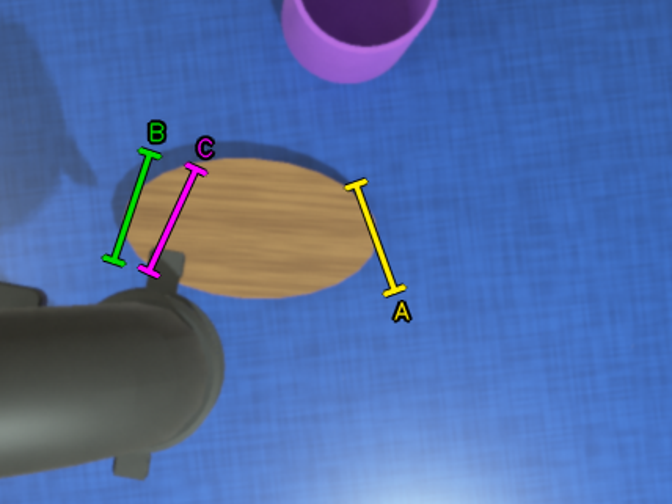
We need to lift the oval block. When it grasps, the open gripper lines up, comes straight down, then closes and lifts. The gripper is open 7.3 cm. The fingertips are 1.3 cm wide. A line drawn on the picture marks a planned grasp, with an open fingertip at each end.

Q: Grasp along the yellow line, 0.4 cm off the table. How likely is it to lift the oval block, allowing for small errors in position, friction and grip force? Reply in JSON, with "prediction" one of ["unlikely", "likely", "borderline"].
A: {"prediction": "unlikely"}
